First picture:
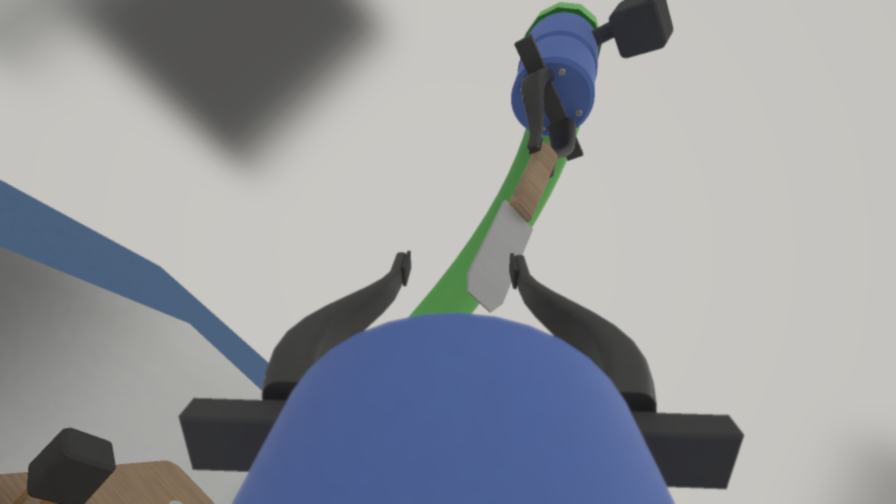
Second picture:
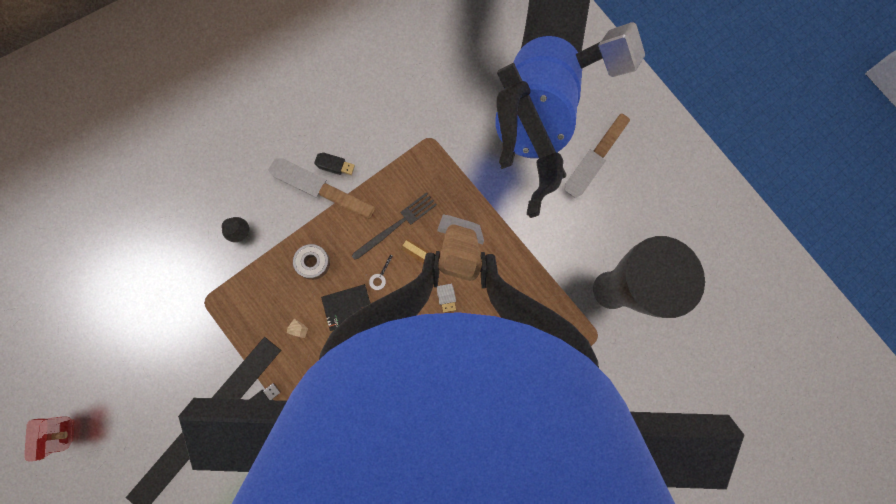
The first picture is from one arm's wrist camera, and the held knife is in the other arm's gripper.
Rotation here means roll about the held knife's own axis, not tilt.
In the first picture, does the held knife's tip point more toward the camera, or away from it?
Toward
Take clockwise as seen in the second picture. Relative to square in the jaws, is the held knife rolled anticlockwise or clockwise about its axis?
Clockwise
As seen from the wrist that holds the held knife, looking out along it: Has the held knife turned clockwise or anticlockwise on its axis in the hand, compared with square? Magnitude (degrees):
15° clockwise
